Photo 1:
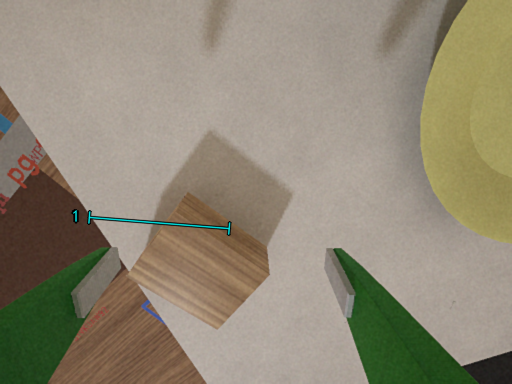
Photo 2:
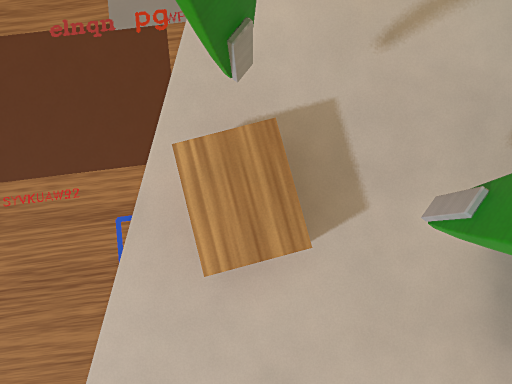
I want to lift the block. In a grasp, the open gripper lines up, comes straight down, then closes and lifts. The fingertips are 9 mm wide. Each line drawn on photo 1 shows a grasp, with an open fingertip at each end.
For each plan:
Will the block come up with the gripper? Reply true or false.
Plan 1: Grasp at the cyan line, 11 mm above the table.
false
